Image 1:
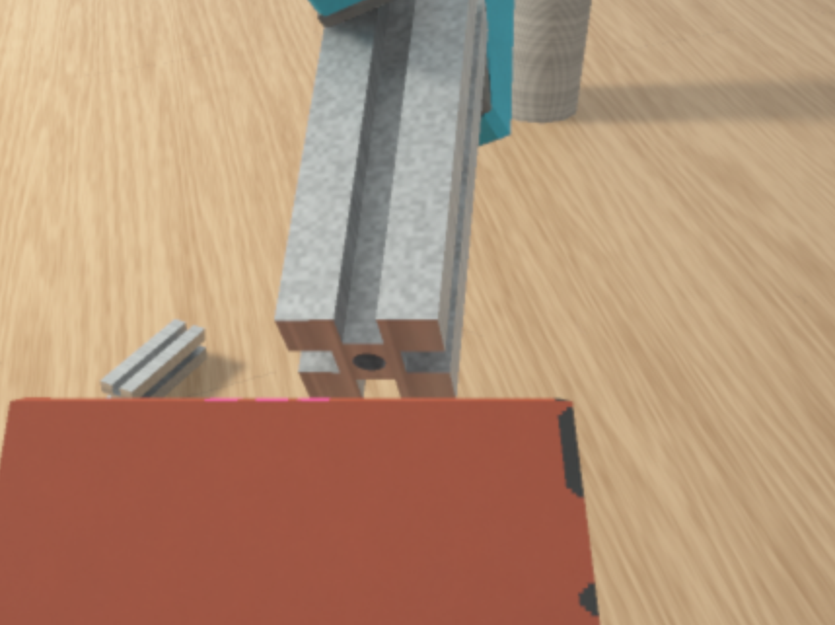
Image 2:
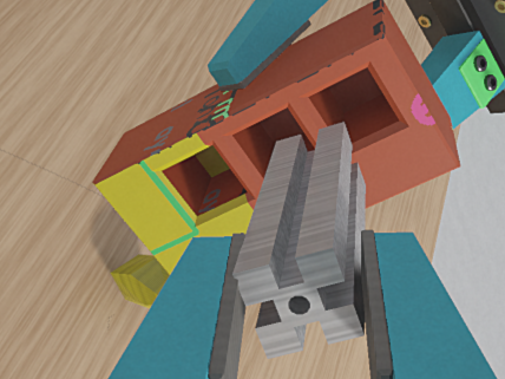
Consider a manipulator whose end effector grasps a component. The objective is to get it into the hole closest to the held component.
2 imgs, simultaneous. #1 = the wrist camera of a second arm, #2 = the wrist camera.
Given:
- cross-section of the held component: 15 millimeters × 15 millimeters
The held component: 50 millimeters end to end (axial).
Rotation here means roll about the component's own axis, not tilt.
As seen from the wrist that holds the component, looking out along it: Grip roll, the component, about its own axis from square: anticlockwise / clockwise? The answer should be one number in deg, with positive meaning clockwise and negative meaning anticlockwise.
-17
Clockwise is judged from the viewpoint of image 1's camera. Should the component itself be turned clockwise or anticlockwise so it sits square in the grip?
Anticlockwise
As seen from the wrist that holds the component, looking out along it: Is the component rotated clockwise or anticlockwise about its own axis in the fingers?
Anticlockwise
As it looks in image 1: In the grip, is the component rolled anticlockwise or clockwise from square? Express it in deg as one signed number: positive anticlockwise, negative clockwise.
-17
